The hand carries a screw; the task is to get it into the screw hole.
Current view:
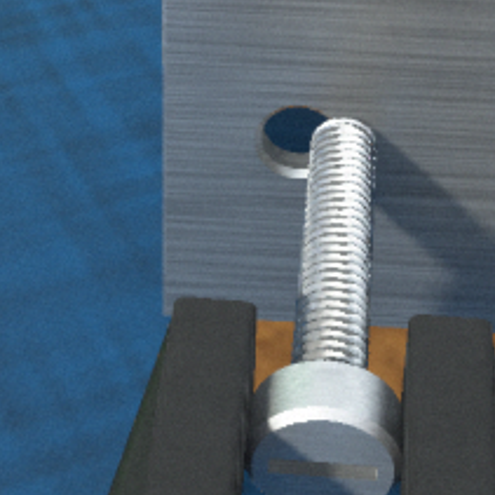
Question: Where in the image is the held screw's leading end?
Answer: (343, 142)

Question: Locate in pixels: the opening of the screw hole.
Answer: (298, 142)

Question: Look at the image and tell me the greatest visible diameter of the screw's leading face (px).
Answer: 64 px

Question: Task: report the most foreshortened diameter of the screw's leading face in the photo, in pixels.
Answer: 50 px

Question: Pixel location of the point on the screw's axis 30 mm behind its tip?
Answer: (327, 401)

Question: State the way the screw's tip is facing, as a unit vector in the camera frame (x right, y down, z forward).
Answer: [0.07, -0.52, 0.85]

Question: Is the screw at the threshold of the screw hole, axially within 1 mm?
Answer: Yes

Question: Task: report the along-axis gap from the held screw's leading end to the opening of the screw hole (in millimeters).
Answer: 0.3 mm

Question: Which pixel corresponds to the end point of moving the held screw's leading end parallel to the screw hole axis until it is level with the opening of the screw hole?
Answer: (343, 140)

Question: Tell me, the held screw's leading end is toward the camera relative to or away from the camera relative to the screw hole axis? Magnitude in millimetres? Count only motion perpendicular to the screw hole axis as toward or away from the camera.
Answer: Toward, 0.5 mm

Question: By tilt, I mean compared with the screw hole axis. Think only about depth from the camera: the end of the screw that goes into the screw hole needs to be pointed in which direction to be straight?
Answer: Away from the camera

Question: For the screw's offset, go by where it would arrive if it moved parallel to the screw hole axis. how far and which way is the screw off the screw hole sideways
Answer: 4.0 mm right

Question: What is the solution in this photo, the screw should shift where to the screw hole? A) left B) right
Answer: A

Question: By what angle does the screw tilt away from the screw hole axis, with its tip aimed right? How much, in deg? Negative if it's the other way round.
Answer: 1
